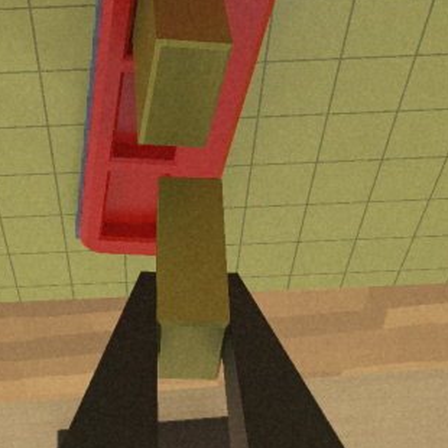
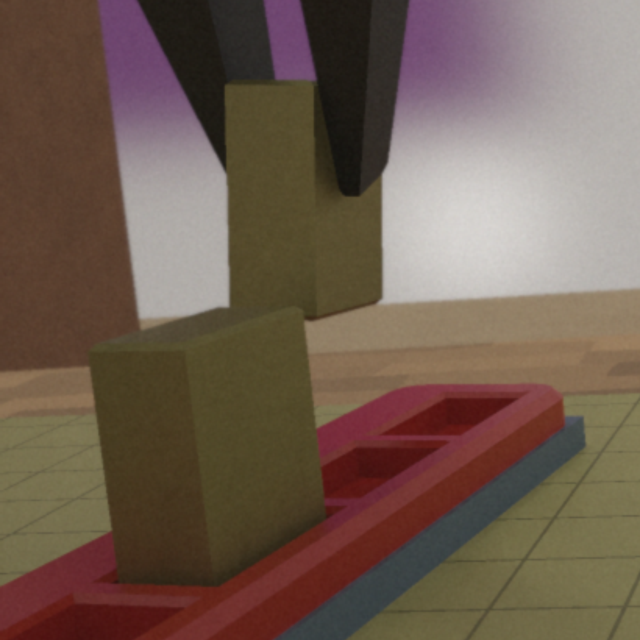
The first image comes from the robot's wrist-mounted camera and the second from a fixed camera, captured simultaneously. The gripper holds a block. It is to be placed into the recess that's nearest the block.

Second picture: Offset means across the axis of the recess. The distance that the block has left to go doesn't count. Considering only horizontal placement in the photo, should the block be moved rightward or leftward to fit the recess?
It should be moved rightward.
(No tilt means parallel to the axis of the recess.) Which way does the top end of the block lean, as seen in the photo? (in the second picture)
Right
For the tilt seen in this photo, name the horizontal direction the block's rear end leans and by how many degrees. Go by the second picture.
Right, 5.2°
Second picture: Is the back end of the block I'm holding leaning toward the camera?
No.
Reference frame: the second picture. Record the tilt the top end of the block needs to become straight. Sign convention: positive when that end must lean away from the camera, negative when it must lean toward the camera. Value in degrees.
-2.2°
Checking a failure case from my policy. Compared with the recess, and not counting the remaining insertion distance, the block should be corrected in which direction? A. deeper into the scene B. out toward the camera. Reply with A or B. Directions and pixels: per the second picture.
B
